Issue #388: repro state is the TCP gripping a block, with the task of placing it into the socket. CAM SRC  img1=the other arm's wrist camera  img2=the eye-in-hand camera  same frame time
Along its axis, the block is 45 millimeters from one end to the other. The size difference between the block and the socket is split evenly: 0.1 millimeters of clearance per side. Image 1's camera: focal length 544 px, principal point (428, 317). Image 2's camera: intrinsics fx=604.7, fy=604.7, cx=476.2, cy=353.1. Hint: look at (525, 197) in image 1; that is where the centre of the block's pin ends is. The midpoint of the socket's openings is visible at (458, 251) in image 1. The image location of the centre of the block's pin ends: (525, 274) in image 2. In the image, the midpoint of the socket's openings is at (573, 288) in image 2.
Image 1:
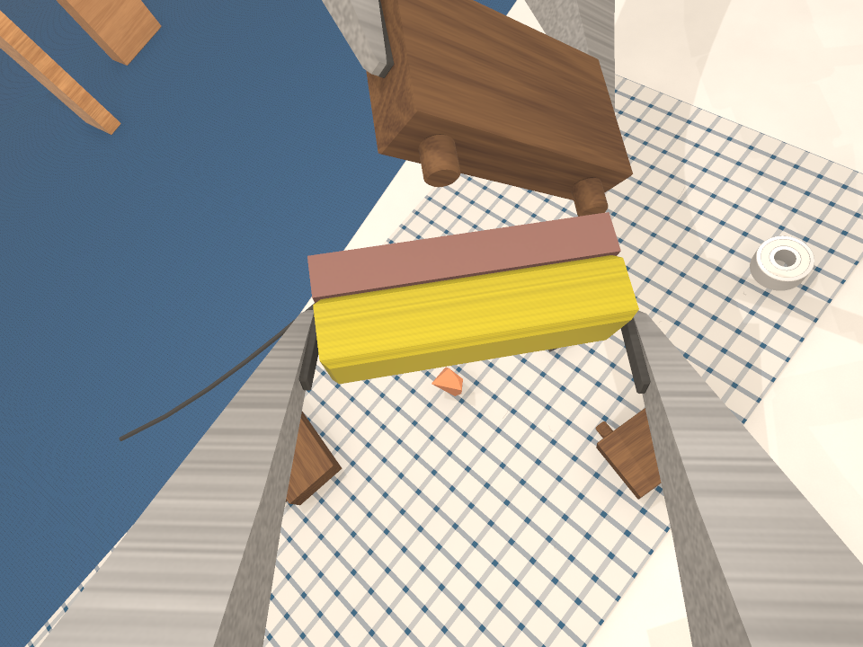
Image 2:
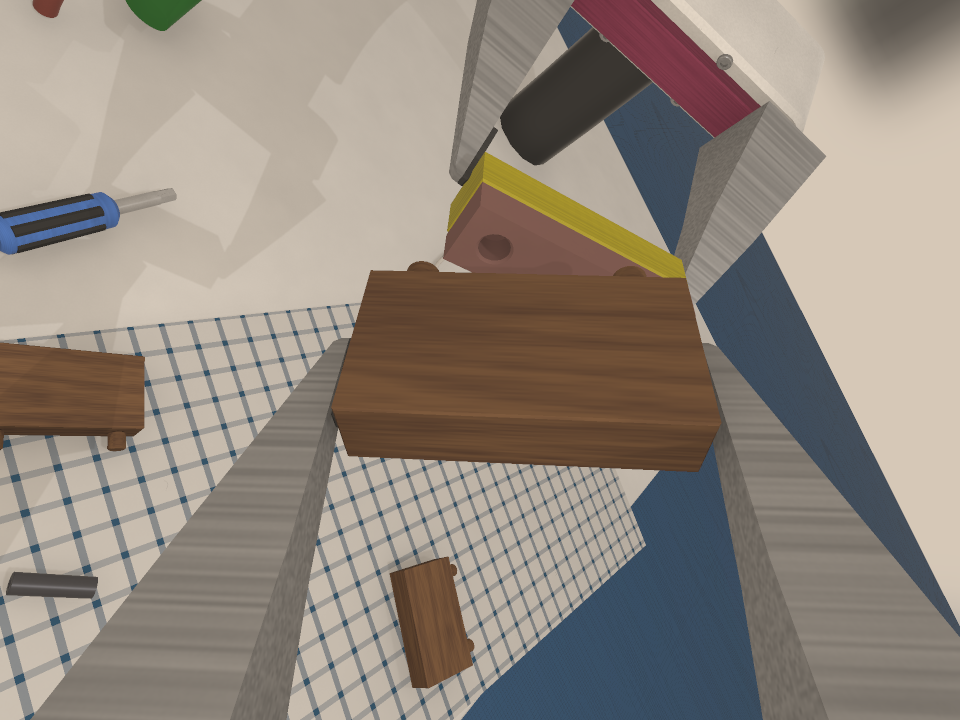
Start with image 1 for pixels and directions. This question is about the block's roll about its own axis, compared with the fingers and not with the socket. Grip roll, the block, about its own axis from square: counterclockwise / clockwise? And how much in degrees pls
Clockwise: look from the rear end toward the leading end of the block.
0°

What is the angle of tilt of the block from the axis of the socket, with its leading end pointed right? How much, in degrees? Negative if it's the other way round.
-1

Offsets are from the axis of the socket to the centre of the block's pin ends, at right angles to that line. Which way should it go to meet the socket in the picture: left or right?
Left

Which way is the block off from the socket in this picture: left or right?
right

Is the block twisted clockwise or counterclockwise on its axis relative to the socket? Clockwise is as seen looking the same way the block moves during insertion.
counterclockwise

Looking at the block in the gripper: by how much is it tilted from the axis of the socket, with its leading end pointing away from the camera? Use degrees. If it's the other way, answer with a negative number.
0
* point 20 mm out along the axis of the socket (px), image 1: (442, 176)
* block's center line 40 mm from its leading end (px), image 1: (493, 56)
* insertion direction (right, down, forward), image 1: [0.17, 0.94, -0.30]
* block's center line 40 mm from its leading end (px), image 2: (521, 417)
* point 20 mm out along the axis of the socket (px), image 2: (577, 347)
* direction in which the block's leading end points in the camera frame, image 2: [0.07, -0.74, 0.67]
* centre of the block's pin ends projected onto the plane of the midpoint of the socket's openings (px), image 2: (525, 249)
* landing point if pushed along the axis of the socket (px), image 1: (535, 233)
